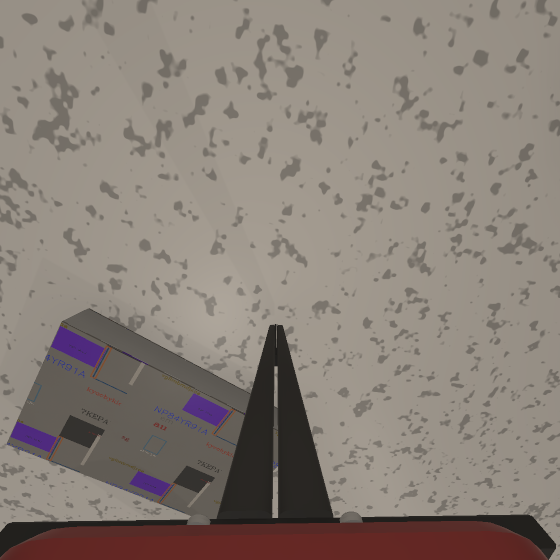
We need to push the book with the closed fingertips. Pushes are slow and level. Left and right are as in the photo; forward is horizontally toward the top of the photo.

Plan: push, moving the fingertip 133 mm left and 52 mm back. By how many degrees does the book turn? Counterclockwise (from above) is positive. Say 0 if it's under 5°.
30
